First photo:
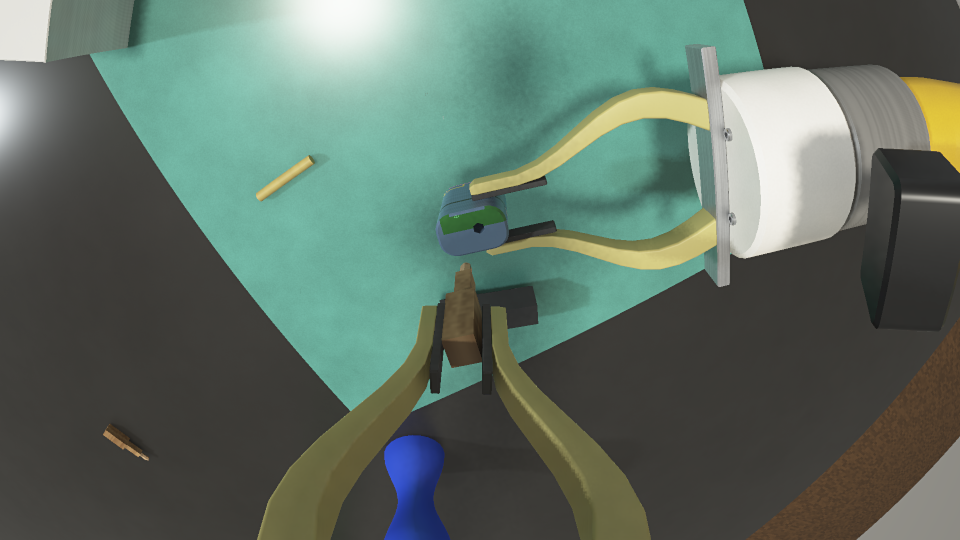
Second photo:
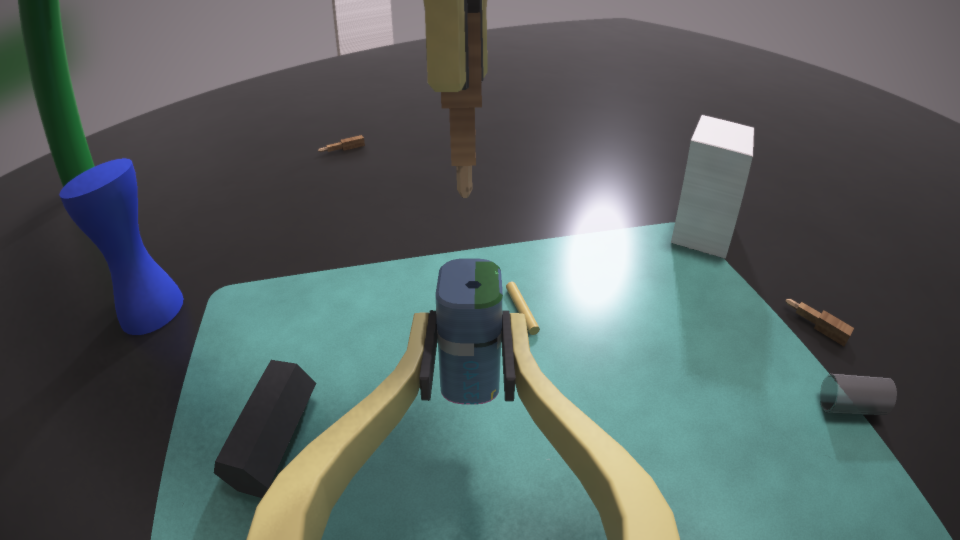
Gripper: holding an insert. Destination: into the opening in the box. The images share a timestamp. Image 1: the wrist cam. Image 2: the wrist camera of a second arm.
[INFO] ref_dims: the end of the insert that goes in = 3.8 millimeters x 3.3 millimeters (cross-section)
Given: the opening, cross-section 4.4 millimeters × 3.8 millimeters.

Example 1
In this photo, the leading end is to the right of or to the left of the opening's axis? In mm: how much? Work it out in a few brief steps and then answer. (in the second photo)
Leading end at (464, 196), opening at (473, 284)
Gap along the axis ≈ 22.7 mm
Pushed straight in, it lands at (465, 276)
Its miss has a component of 7.6 px left
Scale that way ≈ 3.77 px/mm
Offset = 7.6 / 3.77 = 2.0 mm
Final answer: left, 2.0 mm
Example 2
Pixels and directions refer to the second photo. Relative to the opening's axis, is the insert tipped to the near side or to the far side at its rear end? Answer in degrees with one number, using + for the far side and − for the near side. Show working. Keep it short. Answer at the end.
Leading end at (464, 196)
20 mm back along its center line: (462, 117)
If it were straight, that would be at (464, 117)
The difference has a component of 0.2 px to the near side
At about 0.77 px/mm, that's 0.2 / 0.77 = 0.3 mm
Its rear end leans asin(0.3 / 20) = 1° that way, so its leading end points to the far side
Final answer: -1
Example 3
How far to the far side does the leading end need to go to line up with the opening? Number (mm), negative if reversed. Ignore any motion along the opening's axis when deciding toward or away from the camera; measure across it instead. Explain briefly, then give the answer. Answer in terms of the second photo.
The second photo: leading end at (464, 196), opening at (473, 284)
The first photo: leading end at (466, 264), opening at (478, 228)
Let g be the gap along the axis, d the offset away from the second photo's camera, and s the offset to the right in the second photo
s ≈ -2.0 mm
In the second photo it looks 21.8 mm out along the axis: 0.87 g + 0.5 d = 21.8
In the first photo it looks -3.5 mm across the axis (right is positive): -0.95 d - 0.31 s = -3.5
Solving: g = 22.6 mm, d = 4.3 mm
Final answer: -4.3
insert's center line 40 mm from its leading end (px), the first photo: (462, 339)
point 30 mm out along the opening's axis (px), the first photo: (476, 266)
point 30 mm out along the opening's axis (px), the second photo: (473, 173)
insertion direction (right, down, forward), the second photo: [-0.01, 0.88, 0.47]
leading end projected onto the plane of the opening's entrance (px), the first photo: (468, 235)
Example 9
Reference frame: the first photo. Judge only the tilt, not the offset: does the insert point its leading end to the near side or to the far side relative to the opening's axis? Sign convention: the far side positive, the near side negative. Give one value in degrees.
-1
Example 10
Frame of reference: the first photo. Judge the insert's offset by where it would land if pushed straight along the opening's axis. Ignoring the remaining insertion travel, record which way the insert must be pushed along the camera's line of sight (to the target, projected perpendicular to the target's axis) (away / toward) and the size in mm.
Toward, 3.3 mm
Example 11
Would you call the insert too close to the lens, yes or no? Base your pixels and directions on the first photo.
No
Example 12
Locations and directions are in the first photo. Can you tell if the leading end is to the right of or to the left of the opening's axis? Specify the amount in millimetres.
left, 3.4 mm
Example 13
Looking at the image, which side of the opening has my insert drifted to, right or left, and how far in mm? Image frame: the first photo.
Left, 3.4 mm
